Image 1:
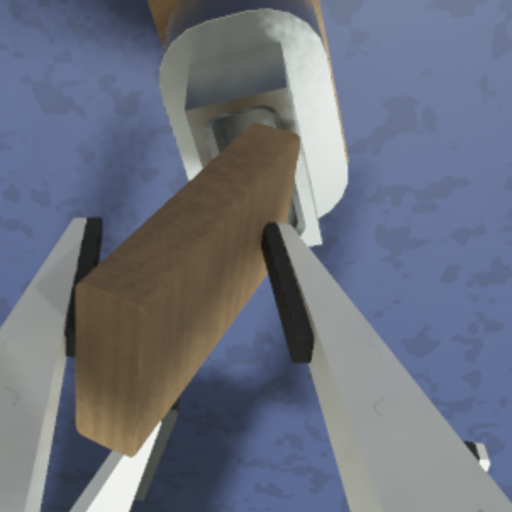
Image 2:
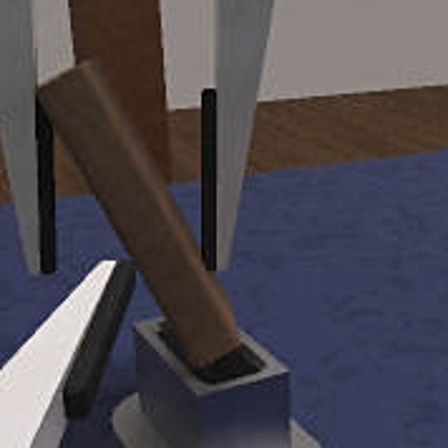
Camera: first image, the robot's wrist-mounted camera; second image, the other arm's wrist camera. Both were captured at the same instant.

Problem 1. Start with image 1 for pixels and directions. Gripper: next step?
Swing the gripped item's back end 23.1° right and 8.9° away from the camera, pivoting on its tip. Twist it 18.9° counterclockwise, as seen from its back end. Shift the gripped item 1.5 mm left and 0.7 mm towards the camera. Then push it straight in.
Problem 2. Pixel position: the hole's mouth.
(256, 180)
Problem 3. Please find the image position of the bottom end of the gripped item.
(266, 192)
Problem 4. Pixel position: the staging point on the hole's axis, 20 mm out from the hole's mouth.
(261, 251)
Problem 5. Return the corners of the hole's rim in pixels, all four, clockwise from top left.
(209, 123), (270, 109), (300, 233), (244, 243)
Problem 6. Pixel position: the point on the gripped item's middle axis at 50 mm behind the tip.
(119, 361)
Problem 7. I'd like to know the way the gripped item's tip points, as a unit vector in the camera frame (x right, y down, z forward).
[0.48, -0.44, 0.76]
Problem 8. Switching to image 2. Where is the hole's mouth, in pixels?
(205, 345)
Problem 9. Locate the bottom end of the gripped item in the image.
(213, 332)
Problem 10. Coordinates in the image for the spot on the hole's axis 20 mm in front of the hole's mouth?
(199, 244)
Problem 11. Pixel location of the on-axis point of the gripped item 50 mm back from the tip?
(75, 88)
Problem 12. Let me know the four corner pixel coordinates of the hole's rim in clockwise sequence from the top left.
(154, 325), (203, 314), (263, 367), (208, 382)
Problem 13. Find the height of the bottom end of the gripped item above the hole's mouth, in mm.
2.8 mm
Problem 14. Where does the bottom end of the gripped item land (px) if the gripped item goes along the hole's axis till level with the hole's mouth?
(214, 345)
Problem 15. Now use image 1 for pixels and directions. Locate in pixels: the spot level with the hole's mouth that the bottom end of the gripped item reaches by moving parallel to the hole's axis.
(265, 183)
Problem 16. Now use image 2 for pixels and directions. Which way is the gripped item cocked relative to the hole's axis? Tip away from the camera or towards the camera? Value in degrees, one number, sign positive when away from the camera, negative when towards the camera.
-3.1
